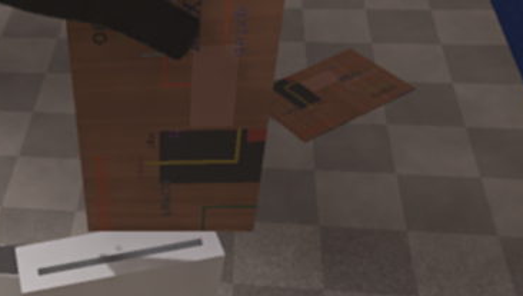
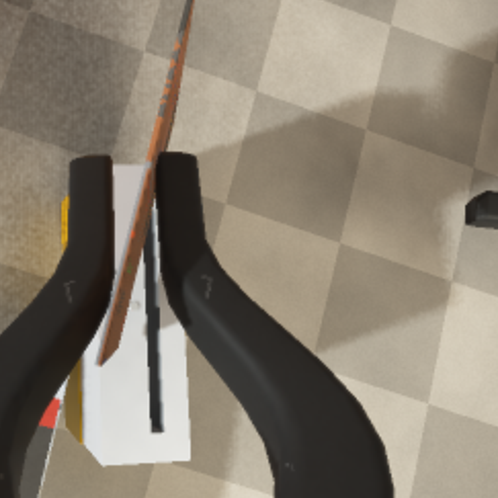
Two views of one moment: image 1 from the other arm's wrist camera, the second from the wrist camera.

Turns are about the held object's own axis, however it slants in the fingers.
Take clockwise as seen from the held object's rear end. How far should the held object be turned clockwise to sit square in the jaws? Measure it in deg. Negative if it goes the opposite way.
-16
